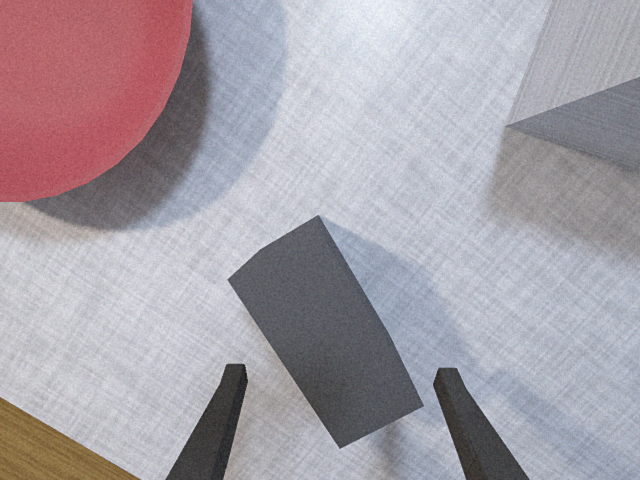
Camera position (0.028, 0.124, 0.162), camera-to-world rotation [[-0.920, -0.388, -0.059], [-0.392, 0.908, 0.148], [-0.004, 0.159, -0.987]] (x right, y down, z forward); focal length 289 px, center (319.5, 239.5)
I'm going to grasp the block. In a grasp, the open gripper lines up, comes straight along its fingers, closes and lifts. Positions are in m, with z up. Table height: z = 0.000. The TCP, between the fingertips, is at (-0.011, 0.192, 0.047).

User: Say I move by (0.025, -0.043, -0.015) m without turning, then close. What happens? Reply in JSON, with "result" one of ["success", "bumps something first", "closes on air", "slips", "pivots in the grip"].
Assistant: {"result": "success"}

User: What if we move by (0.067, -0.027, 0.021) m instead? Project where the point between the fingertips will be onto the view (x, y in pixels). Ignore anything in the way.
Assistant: (194, 273)

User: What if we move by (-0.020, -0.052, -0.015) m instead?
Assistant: (423, 275)
